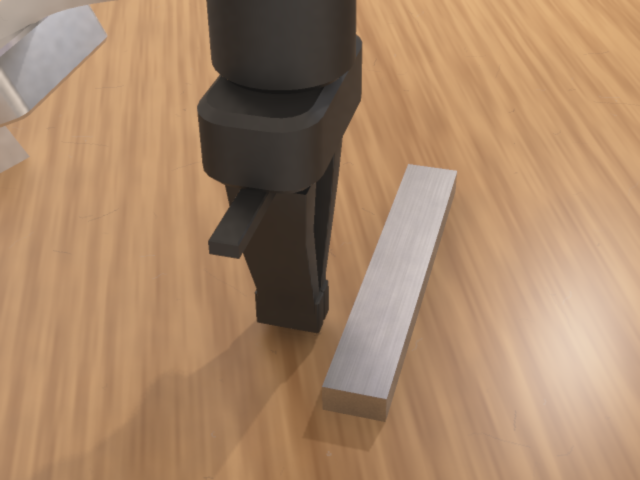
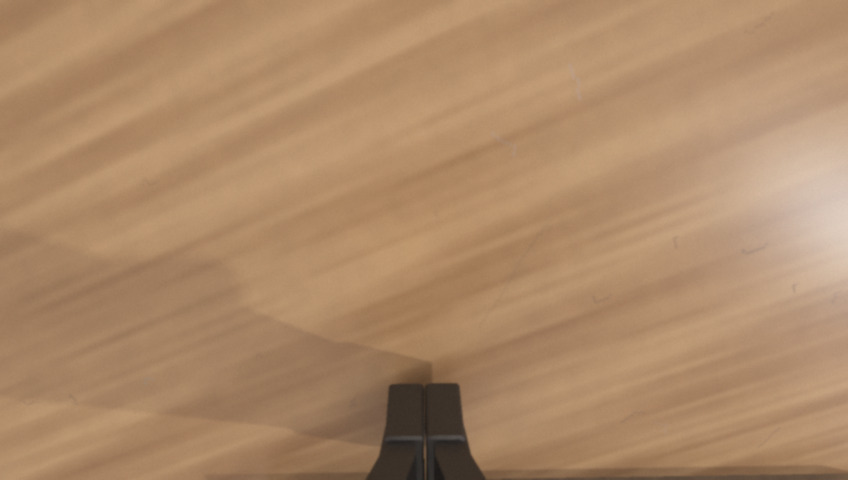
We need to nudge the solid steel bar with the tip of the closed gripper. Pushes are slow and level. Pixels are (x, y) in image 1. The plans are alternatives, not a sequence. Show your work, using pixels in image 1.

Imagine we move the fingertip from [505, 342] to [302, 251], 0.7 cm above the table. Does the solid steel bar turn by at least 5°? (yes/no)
Center of mass: [398, 274]
Looking along the push, its line passes 1.2 cm left of the center of mass.
Pushing on the left turns it clockwise.
Answer: yes

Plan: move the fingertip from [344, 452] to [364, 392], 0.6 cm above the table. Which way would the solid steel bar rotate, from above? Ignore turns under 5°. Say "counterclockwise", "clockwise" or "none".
Center of mass: [398, 274]
Looking along the push, its line passes 0.2 cm right of the center of mass.
That leaves almost no lever to turn it.
Answer: none

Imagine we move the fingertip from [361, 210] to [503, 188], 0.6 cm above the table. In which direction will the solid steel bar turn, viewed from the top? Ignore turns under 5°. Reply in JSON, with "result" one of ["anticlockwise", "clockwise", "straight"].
Center of mass: [398, 274]
Looking along the push, its line passes 5.0 cm left of the center of mass.
Pushing on the left turns it clockwise.
Answer: {"result": "clockwise"}
